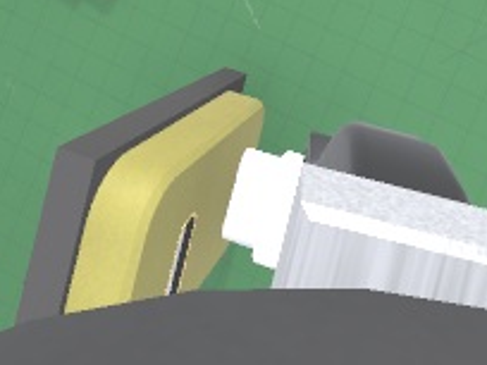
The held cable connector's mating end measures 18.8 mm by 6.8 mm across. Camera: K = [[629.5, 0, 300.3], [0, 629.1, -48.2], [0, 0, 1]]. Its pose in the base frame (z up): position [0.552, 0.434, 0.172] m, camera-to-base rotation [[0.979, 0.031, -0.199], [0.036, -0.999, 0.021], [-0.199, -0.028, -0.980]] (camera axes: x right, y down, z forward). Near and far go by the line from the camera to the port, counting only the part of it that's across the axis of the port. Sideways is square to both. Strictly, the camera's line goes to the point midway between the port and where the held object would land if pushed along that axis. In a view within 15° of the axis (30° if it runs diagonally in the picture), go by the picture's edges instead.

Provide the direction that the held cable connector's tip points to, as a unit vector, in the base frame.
[-0.98, 0.21, 0.00]

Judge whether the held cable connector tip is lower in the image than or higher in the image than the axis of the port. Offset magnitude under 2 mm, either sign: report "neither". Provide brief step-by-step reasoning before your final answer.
Tip at (235, 191), port at (178, 266)
Gap along the axis ≈ 4.7 mm
Pushed straight in, it lands at (214, 184)
Its miss has a component of 88.8 px toward the top of the picture
Scale that way ≈ 5.44 px/mm
Offset = 88.8 / 5.44 = 16.3 mm
Final answer: higher

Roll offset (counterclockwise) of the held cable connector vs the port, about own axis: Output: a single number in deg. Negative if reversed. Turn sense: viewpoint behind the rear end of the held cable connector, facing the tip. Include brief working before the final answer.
Across its tip, its midline runs from (223, 236) to (247, 148)
Matched to the port, that would run from (225, 234) to (245, 149)
So it's rolled about 8° clockwise
Final answer: -8

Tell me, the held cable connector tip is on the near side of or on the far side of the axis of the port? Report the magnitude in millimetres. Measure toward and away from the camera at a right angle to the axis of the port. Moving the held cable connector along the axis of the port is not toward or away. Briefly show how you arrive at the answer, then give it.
Tip at (235, 191), port at (178, 266)
Gap along the axis ≈ 4.7 mm
Pushed straight in, it lands at (214, 184)
Its miss has a component of 6.5 px to the far side
Scale that way ≈ 1.13 px/mm
Offset = 6.5 / 1.13 = 5.8 mm
Final answer: 5.8 mm to the far side

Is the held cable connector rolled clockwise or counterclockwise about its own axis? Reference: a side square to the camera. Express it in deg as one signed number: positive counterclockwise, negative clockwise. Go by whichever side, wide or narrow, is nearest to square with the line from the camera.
15

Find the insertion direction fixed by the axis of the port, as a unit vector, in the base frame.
[-0.98, 0.21, 0.00]
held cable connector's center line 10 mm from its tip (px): (280, 206)
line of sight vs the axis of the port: 77°
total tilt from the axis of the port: 0°
